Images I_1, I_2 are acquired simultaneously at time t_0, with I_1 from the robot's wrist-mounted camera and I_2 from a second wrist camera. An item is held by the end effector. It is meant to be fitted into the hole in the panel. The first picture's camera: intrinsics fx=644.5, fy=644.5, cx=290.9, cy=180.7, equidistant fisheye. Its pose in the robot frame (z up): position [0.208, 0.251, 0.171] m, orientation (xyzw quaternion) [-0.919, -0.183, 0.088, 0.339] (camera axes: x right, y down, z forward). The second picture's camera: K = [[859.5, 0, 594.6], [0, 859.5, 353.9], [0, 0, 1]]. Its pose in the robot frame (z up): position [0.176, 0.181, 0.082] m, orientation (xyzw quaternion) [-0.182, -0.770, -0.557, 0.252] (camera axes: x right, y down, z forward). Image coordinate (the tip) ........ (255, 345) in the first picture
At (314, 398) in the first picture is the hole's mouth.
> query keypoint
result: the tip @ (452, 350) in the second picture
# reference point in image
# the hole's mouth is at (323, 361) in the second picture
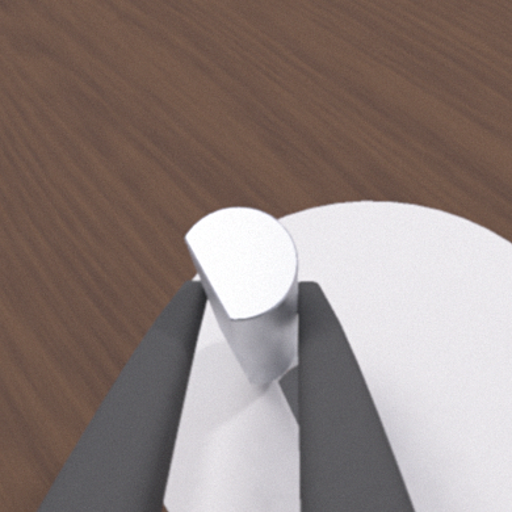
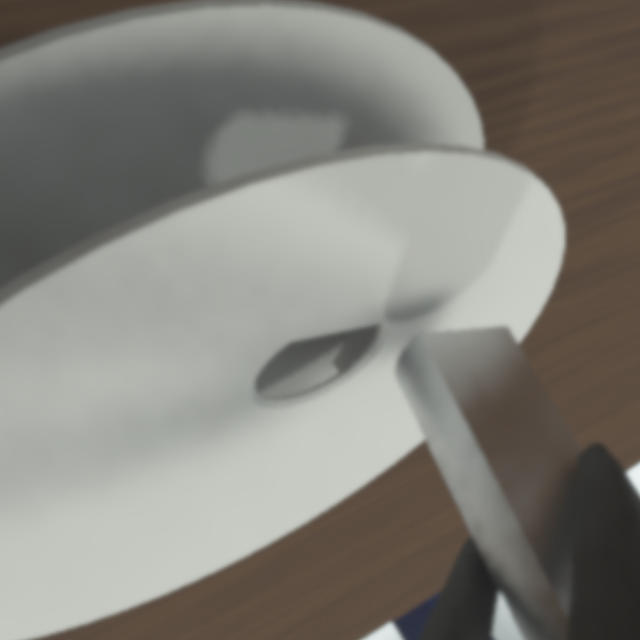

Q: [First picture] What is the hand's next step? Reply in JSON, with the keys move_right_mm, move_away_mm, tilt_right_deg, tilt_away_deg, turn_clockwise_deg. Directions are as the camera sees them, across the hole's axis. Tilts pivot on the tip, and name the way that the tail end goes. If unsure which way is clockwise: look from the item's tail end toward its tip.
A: {"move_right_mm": 12.5, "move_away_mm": -11.9, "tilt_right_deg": -1, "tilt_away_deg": 13, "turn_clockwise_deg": 7}
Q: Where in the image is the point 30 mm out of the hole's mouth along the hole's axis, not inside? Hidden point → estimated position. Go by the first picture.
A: (314, 343)
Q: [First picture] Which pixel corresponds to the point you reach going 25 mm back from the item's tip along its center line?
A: (248, 315)
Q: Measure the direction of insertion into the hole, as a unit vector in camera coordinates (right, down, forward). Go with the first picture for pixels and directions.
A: [0.04, 0.65, 0.75]
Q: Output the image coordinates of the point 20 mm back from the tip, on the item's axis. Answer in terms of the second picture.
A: (508, 455)
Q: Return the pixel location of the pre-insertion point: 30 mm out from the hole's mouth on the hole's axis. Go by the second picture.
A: (432, 525)
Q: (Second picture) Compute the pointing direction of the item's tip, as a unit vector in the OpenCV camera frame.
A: [-0.48, -0.76, 0.45]
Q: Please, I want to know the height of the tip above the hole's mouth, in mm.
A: 8.4
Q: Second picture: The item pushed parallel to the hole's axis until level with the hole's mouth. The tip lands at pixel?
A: (423, 310)
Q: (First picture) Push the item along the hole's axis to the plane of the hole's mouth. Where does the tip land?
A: (258, 360)
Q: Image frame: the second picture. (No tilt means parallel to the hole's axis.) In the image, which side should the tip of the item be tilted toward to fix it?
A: Left
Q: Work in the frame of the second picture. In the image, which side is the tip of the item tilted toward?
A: Right
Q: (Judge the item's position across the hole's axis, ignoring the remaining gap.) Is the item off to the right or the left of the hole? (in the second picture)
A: It's off to the right.
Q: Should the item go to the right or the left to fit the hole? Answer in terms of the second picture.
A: It should go to the left.
